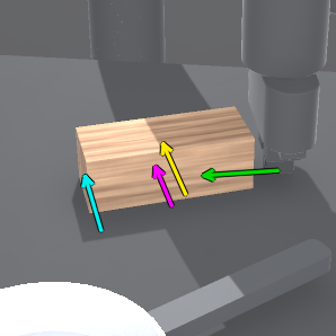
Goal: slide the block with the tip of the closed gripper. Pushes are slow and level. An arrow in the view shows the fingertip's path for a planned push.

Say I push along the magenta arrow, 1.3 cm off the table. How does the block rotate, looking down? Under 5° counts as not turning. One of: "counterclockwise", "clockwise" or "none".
clockwise
